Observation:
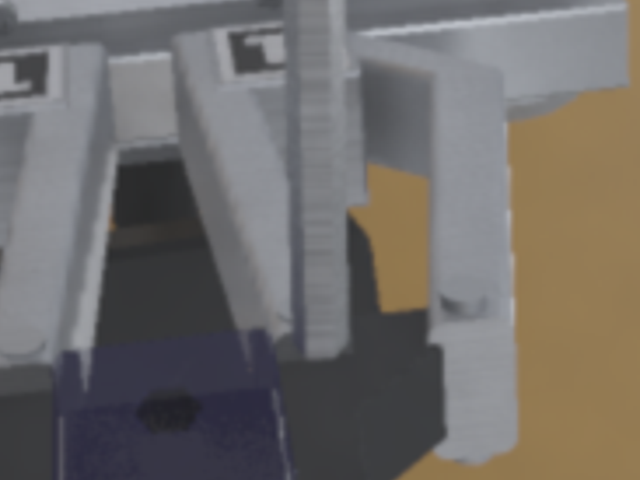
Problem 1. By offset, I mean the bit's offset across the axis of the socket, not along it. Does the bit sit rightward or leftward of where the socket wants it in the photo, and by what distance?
Rightward, 10.5 mm
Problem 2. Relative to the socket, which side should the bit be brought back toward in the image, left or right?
Left
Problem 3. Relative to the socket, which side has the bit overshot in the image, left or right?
Right
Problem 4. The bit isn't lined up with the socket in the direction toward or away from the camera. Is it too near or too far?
Too far
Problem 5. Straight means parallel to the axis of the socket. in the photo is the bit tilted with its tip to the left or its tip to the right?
left
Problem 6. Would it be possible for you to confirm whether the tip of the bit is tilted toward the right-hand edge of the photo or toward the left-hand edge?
It is tilted toward the left-hand edge.
